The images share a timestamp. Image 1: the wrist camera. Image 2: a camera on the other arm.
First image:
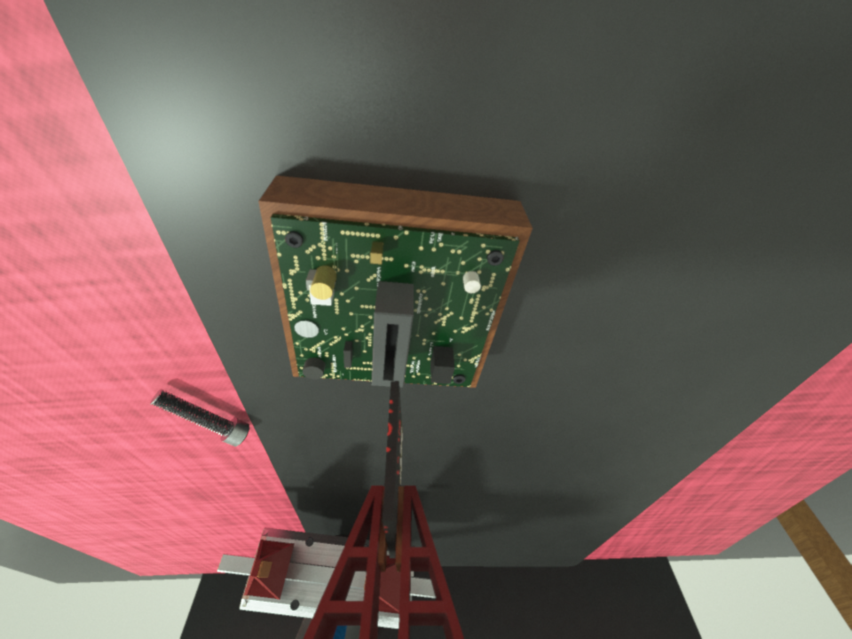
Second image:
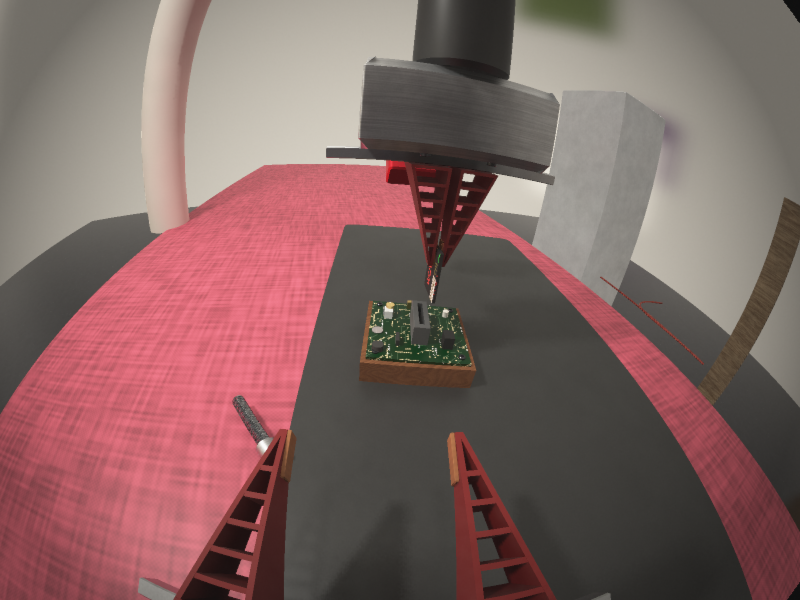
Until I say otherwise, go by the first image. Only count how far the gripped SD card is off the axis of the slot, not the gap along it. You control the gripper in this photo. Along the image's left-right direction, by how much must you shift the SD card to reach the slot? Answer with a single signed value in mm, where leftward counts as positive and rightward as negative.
+3 mm

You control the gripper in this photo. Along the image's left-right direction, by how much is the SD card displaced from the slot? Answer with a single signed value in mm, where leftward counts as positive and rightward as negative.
-3 mm

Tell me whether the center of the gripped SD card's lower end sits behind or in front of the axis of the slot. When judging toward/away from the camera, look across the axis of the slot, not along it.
behind

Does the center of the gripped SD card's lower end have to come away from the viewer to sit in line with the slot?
no

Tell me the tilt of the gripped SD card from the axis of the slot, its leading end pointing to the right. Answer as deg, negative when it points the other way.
0

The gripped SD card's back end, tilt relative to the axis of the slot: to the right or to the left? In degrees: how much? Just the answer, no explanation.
0 degrees

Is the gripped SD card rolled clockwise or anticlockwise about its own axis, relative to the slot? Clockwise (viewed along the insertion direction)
anticlockwise

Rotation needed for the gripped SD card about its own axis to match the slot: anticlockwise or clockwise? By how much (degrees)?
6 degrees clockwise
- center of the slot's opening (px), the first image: (390, 354)
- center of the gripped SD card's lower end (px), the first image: (397, 407)
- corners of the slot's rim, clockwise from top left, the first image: (386, 323), (399, 324), (393, 380), (382, 380)
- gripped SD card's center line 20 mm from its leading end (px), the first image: (393, 482)
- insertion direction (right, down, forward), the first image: [-0.01, -0.68, 0.73]
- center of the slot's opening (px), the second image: (420, 313)
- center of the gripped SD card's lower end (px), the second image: (429, 293)
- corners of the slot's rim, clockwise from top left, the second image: (417, 303), (422, 303), (424, 324), (419, 323)
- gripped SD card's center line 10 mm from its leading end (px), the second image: (431, 279)
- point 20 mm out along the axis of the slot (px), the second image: (425, 286)
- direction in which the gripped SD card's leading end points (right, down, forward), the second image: [-0.09, 0.85, 0.52]
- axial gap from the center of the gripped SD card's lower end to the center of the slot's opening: 17 mm
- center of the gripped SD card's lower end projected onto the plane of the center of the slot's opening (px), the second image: (425, 315)
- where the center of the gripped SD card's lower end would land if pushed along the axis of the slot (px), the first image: (399, 360)

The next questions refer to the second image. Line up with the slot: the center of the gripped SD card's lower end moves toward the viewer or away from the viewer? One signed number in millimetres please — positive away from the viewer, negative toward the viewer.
2

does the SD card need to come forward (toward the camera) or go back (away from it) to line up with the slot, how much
back, 2 mm
